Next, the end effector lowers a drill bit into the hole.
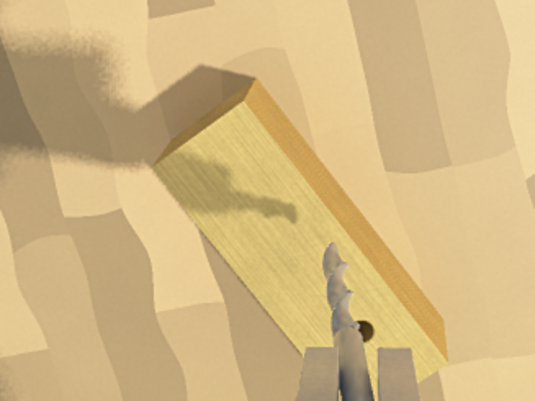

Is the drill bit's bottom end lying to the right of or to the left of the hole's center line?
Left
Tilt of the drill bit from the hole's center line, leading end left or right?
Left
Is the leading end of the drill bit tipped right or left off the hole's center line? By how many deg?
Left, 7°
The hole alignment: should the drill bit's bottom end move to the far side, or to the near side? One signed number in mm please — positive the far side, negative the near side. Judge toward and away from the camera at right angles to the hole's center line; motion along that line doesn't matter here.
24.4
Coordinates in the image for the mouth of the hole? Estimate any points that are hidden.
(361, 332)
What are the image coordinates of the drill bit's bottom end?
(332, 253)
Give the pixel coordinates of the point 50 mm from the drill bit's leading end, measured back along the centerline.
(355, 388)
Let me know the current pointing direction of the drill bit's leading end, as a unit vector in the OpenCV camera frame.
[-0.10, -0.25, 0.96]
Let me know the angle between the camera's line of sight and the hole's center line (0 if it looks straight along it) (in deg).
27°
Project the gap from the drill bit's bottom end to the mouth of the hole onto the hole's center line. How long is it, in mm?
16.3 mm
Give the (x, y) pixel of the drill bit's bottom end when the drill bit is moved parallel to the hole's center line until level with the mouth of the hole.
(336, 223)
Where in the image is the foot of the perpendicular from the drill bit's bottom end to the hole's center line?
(359, 368)
